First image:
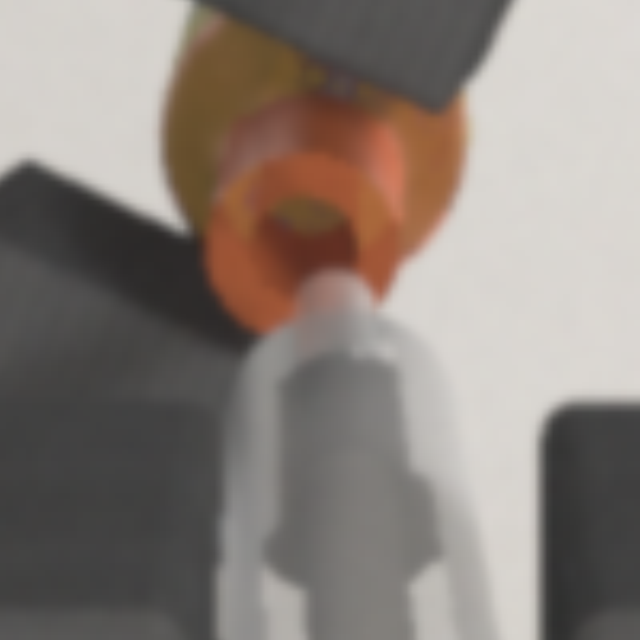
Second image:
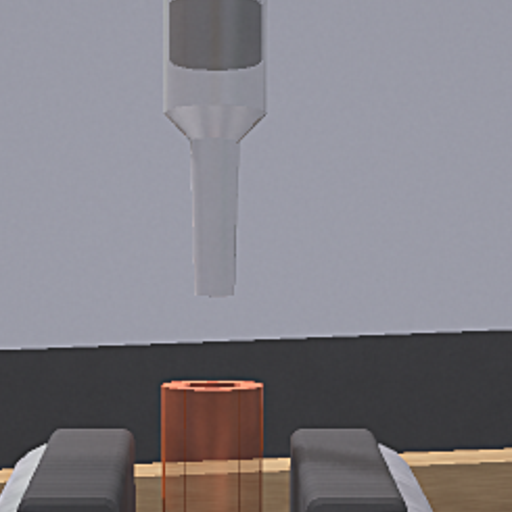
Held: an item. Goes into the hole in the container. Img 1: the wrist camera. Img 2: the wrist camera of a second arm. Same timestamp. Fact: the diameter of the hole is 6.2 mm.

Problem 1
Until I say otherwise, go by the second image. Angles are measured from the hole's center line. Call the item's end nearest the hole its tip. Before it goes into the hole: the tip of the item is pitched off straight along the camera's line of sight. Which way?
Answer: Toward the lens
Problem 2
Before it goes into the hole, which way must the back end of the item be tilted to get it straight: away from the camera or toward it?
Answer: The back end must be tilted 2° toward the camera.
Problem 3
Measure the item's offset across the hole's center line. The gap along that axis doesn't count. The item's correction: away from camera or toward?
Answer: Toward the camera.
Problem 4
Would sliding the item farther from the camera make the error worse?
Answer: Yes
